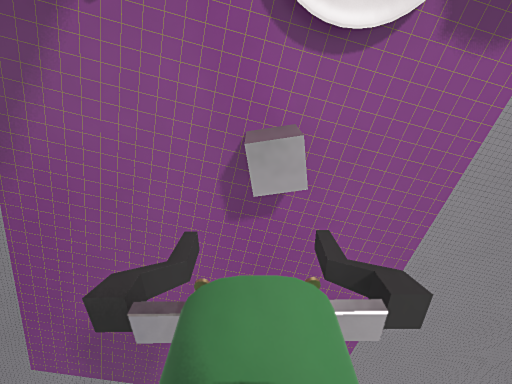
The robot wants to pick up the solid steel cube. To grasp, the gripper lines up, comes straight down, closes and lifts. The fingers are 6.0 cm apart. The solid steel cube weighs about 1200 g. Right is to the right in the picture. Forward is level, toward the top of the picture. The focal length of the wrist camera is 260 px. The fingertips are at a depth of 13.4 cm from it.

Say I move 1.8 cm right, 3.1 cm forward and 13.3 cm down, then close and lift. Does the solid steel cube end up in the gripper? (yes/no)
no

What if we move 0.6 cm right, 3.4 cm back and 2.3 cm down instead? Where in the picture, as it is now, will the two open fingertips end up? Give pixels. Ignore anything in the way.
(220, 262) and (312, 261)

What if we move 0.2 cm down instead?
(199, 238) and (314, 236)

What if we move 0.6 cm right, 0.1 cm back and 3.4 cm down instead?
(219, 210) and (314, 209)

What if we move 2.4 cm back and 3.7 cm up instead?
(187, 339) and (327, 337)

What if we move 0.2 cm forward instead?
(198, 238) and (316, 236)

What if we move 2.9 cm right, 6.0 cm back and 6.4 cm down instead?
(254, 255) and (326, 254)

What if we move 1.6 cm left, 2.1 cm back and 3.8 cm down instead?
(188, 233) and (277, 232)

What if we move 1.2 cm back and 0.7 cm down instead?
(202, 251) and (310, 250)
